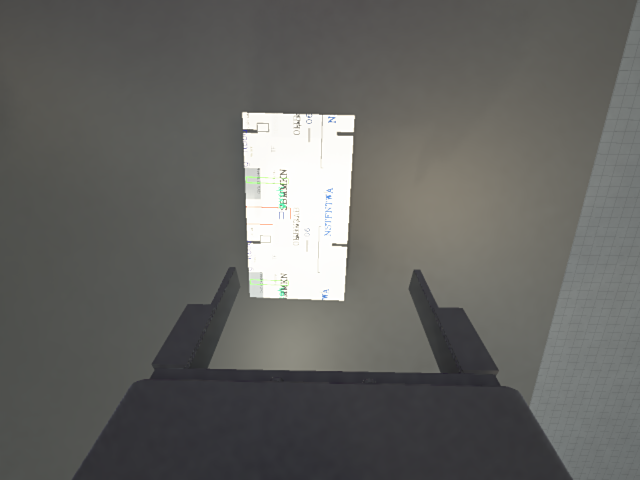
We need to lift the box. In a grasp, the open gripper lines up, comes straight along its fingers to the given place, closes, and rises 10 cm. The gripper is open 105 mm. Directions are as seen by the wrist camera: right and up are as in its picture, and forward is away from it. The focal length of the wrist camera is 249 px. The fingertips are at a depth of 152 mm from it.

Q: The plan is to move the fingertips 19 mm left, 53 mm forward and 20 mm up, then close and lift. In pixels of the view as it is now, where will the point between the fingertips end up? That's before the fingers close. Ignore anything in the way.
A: (300, 243)

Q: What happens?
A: It's held firmly, and lifts cleanly.

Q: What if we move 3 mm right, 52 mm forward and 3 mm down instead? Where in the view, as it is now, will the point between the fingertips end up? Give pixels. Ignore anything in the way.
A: (326, 271)

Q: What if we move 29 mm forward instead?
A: (323, 271)

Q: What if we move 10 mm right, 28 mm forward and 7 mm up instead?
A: (337, 261)

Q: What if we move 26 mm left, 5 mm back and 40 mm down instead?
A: (279, 346)

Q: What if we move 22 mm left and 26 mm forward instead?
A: (292, 272)

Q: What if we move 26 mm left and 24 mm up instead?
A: (282, 238)

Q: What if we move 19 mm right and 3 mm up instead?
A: (355, 272)

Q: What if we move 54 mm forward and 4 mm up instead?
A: (322, 263)
